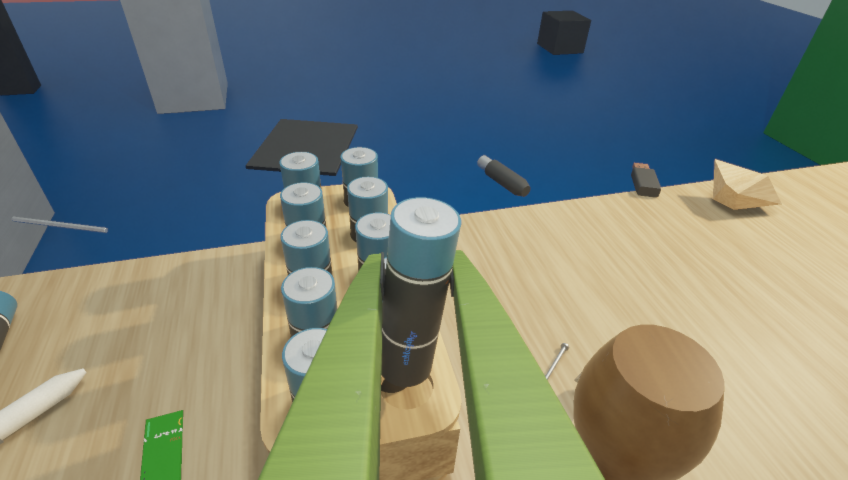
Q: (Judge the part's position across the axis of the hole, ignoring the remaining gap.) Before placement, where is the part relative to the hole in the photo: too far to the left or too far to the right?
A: It's too far to the left.
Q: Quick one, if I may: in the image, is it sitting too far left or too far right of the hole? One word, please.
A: left
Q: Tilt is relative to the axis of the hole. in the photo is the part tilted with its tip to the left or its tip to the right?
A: left
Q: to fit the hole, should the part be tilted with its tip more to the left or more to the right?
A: right
